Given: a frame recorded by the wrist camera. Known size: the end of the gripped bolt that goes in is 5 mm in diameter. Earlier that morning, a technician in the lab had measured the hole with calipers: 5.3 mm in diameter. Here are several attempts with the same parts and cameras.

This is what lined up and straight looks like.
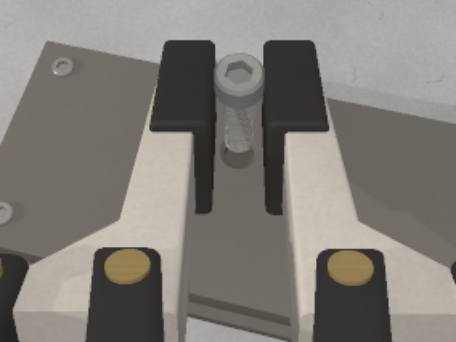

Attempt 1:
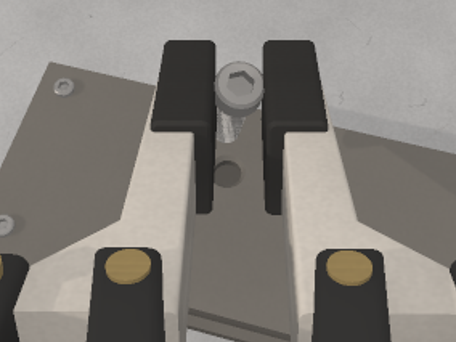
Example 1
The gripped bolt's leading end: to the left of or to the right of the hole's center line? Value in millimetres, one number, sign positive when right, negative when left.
-0.1

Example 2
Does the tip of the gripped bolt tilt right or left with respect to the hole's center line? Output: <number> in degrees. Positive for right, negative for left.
-6

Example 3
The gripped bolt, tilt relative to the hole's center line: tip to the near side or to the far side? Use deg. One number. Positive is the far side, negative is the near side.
+10

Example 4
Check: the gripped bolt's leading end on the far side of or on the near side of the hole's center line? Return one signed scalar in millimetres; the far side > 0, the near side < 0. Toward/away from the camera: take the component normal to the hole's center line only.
+1.4

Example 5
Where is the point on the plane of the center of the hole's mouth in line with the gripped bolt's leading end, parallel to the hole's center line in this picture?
[226, 164]

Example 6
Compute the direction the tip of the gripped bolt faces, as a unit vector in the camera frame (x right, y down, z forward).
[-0.10, 0.35, 0.93]

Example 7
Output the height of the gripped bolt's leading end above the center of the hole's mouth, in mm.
13.4 mm

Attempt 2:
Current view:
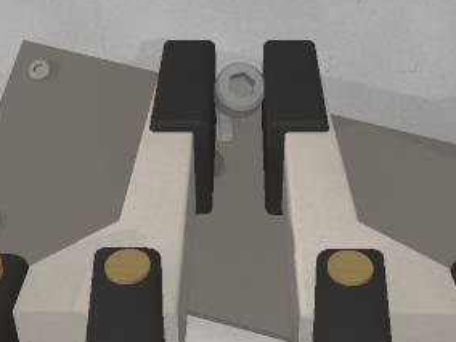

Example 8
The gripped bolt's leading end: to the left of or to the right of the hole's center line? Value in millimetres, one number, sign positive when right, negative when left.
+3.1

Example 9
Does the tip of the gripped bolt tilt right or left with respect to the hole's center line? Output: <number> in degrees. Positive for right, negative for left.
-8

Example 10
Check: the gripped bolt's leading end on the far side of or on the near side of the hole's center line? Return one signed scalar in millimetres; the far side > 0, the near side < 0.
+3.1

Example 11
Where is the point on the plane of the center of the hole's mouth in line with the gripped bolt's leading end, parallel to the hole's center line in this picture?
[224, 143]

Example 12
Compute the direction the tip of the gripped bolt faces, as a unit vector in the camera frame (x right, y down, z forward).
[-0.13, 0.32, 0.94]

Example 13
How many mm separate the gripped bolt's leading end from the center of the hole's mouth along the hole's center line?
Unclear when looking along the axis: roughly 1 to 17 mm. A side view would help.

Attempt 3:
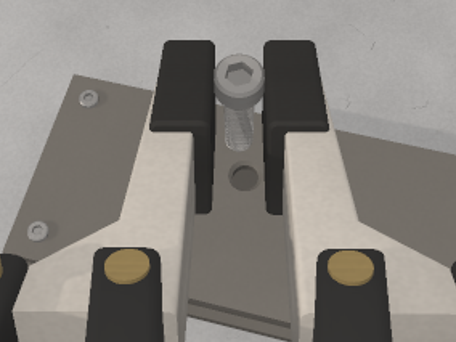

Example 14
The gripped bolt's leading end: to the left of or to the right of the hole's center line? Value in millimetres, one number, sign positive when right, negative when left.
-1.3

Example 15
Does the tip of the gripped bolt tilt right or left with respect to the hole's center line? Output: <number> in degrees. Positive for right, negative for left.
0

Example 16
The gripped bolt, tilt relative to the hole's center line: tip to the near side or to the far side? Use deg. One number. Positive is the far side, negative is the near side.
0

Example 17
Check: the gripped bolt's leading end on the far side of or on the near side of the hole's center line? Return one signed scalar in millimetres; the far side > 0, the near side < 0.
-3.8

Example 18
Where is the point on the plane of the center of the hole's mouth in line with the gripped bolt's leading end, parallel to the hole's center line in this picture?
[238, 192]

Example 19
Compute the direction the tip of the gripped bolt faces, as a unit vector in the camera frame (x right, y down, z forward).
[0.01, 0.48, 0.87]

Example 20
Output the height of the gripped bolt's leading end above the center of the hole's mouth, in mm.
23.8 mm

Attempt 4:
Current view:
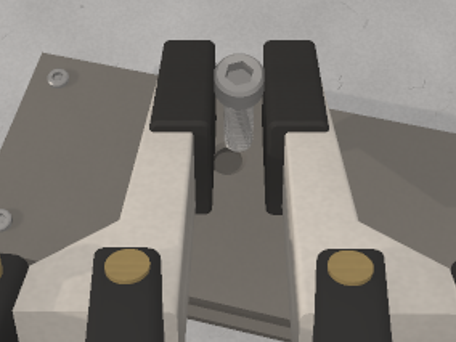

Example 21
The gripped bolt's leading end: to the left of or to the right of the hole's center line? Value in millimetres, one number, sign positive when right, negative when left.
+1.9

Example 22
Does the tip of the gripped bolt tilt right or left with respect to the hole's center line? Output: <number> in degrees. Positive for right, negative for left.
0

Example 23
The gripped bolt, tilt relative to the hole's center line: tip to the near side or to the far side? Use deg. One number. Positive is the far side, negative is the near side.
+1

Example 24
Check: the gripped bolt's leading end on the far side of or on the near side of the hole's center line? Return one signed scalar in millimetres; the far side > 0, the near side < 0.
-1.5

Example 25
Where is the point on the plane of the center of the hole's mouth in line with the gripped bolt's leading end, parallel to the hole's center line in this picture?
[238, 165]

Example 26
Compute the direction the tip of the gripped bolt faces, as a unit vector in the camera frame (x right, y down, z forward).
[0.01, 0.49, 0.87]

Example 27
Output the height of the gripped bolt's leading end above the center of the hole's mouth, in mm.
9.8 mm
